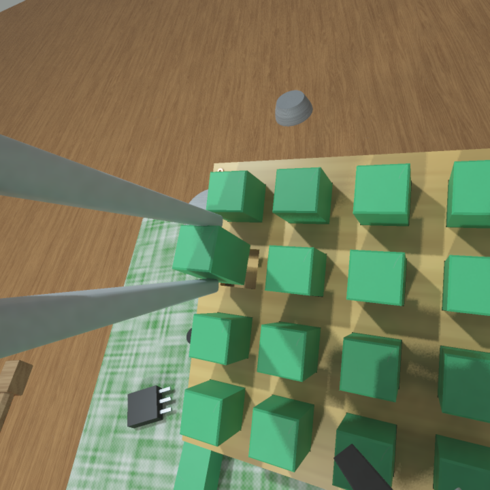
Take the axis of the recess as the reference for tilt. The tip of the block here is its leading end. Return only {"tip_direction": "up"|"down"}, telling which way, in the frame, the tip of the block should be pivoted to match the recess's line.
{"tip_direction": "up"}

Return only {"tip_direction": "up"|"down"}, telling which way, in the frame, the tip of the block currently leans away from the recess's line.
{"tip_direction": "down"}

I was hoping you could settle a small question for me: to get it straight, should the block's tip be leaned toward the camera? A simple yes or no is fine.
No

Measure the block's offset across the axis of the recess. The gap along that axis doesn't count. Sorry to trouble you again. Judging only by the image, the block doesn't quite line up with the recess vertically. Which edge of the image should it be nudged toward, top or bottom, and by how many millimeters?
Bottom, 1.1 mm
